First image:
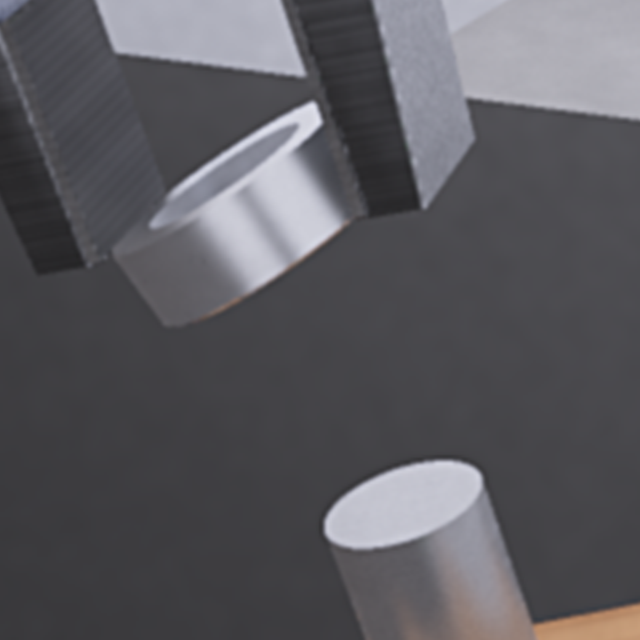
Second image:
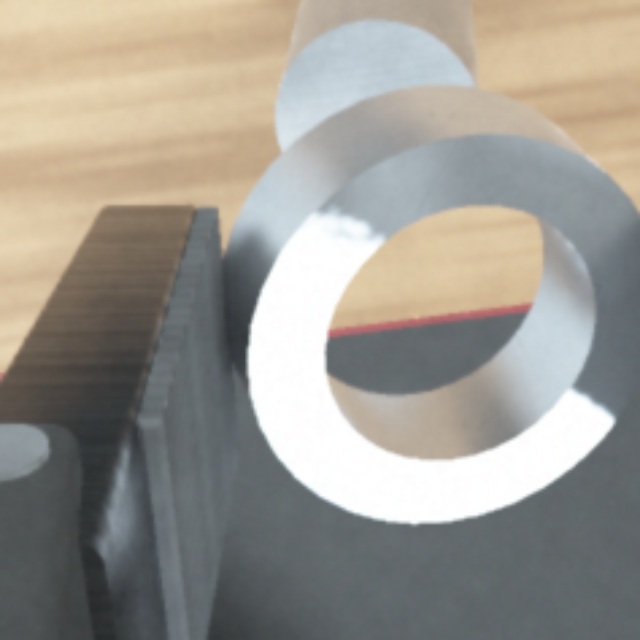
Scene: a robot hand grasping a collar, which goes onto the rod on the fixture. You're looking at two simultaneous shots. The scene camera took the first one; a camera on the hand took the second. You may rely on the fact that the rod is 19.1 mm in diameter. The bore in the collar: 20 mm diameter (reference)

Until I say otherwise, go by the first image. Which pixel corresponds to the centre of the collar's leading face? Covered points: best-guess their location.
(277, 247)

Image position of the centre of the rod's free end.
(403, 503)

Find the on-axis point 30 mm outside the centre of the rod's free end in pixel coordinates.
(321, 276)

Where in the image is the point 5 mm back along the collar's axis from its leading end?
(251, 211)

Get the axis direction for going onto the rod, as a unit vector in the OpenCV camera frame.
[0.25, 0.86, 0.45]

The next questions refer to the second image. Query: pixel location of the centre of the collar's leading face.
(418, 277)

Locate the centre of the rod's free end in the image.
(378, 121)

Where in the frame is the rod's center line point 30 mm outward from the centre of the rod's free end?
(368, 254)

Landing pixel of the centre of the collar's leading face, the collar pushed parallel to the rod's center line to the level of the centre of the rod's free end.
(420, 121)

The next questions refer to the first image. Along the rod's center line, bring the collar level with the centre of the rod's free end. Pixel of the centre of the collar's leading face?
(373, 507)

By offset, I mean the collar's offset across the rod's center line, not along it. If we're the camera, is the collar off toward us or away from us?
away from us

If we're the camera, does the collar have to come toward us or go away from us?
toward us

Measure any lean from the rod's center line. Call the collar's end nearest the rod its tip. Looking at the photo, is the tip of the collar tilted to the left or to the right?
To the right.

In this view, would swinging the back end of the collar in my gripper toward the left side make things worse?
Yes

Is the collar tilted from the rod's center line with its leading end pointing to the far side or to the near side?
Near side

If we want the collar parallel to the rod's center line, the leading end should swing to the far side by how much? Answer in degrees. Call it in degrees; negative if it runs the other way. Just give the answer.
+10

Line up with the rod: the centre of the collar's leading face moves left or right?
Right

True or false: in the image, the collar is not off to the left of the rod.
False
